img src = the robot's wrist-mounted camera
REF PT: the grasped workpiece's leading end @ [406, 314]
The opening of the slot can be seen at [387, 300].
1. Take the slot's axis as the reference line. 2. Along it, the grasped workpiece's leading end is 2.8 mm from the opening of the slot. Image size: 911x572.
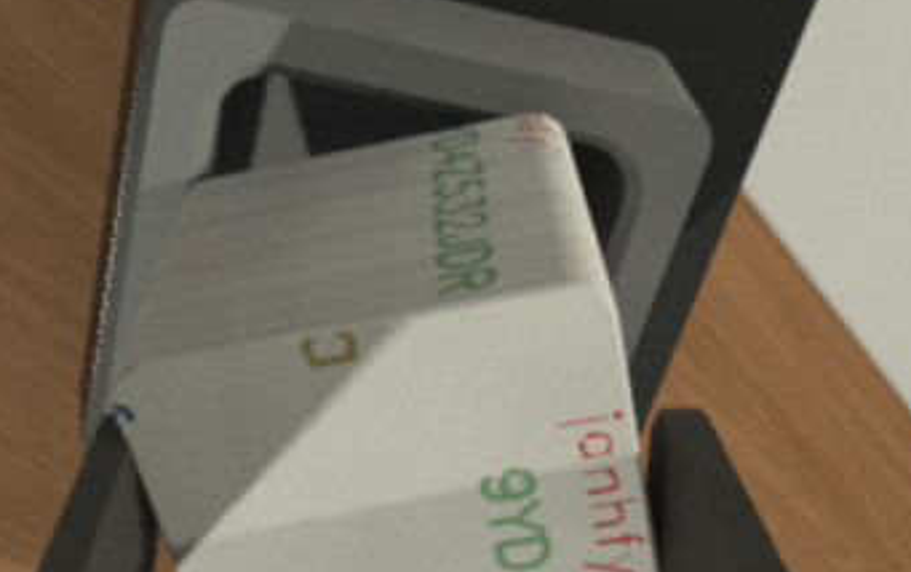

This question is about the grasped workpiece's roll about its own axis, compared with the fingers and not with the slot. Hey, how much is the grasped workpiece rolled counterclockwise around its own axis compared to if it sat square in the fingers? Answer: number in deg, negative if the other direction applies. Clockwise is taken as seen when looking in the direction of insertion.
+12

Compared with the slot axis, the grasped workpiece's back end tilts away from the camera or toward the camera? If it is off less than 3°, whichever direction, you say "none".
none

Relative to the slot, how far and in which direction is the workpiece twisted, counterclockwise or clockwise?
It's twisted 26° counterclockwise.

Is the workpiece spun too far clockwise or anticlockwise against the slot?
anticlockwise

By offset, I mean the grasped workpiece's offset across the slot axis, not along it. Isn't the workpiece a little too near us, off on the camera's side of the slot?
No

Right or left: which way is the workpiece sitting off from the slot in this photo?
right

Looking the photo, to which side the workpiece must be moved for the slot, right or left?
Left

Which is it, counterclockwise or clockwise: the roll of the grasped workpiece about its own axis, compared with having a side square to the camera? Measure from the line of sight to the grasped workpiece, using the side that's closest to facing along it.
Counterclockwise
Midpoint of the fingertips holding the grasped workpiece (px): [402, 454]
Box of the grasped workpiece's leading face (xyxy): [176, 105, 615, 490]
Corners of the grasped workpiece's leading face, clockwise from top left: [176, 184], [560, 105], [615, 432], [277, 490]
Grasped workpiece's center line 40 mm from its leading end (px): [404, 486]
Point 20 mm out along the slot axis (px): [387, 374]
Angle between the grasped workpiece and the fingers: 2°
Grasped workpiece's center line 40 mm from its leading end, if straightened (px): [412, 488]
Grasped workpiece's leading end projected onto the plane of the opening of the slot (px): [406, 304]
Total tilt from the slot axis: 1°
